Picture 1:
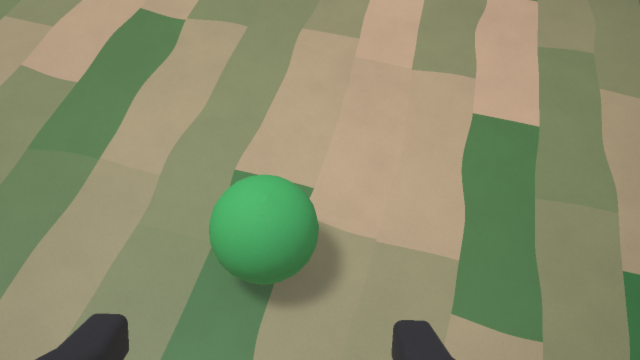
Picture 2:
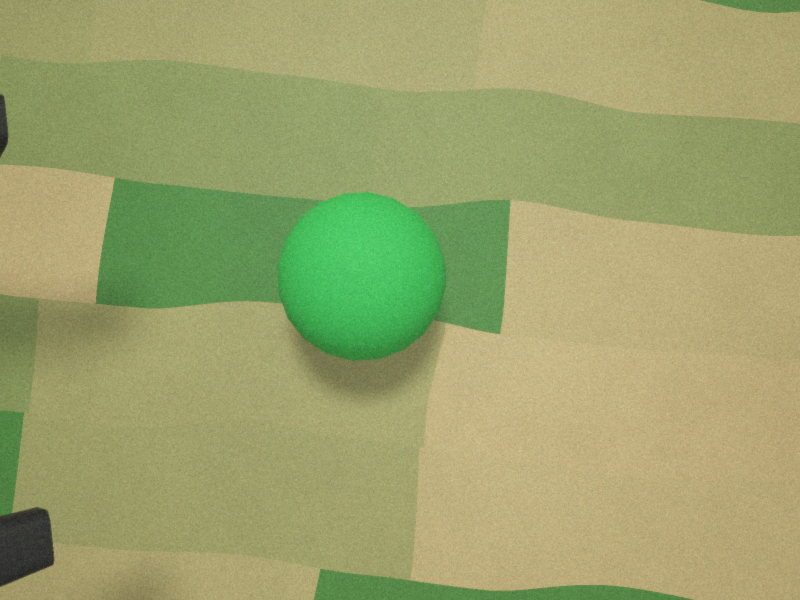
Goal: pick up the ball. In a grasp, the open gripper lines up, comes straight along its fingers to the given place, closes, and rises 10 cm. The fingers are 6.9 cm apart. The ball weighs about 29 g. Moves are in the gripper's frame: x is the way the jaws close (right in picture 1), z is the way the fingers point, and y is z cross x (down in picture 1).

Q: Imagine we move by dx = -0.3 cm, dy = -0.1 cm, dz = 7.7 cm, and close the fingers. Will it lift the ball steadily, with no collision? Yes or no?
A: Yes

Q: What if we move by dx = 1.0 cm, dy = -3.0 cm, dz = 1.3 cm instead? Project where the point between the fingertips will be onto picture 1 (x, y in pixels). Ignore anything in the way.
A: [302, 215]

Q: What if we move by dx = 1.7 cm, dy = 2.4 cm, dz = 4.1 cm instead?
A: [318, 337]
